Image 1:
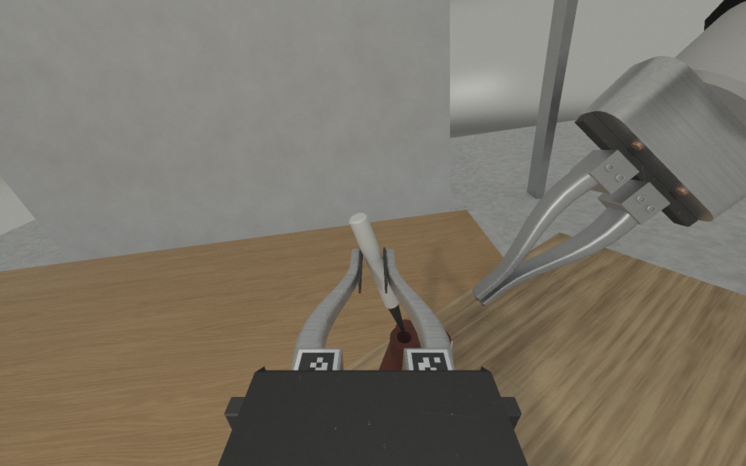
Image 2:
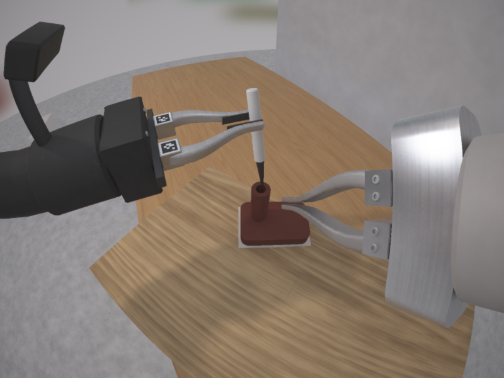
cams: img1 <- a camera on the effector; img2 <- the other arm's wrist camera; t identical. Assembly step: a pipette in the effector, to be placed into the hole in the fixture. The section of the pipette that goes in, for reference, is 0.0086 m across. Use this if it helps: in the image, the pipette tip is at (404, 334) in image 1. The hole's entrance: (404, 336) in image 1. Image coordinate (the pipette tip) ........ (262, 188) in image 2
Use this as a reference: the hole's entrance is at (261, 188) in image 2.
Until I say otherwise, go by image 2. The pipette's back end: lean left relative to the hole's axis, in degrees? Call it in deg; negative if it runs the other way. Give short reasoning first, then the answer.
Tip at (262, 188)
50 mm back along its center line: (258, 147)
If it were straight, that would be at (265, 155)
The difference has a component of 8.0 px left
At about 1.06 px/mm, that's 8.0 / 1.06 = 7.5 mm
Its back end leans asin(7.5 / 50) = 9° that way, so its tip points right
Answer: +9

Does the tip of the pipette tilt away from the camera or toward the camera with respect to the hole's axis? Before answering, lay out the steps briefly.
If it were straight, the pipette would be seen about 37° from end-on
It's seen about 53° from end-on
Its back end leans 53 - 37 = 16° away from the camera, so its tip points toward the camera
Answer: toward

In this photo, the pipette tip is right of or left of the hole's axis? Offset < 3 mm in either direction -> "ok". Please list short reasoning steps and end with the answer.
Tip at (262, 188), hole at (261, 188)
Gap along the axis ≈ 0.4 mm
Pushed straight in, it lands at (262, 188)
Its miss has a component of 1.7 px right
Scale that way ≈ 0.92 px/mm
Offset = 1.7 / 0.92 = 1.8 mm
Answer: ok
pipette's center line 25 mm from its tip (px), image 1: (396, 313)
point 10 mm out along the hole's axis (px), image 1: (404, 328)
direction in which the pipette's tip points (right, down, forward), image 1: [0.30, 0.80, 0.52]
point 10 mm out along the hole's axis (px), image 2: (261, 183)
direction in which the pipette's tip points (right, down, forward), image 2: [0.11, 0.80, 0.59]
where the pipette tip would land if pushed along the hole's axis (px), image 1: (404, 334)

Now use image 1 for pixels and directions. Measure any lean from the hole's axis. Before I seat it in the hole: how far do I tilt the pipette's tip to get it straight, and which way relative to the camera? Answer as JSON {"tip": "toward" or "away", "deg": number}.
{"tip": "toward", "deg": 4}
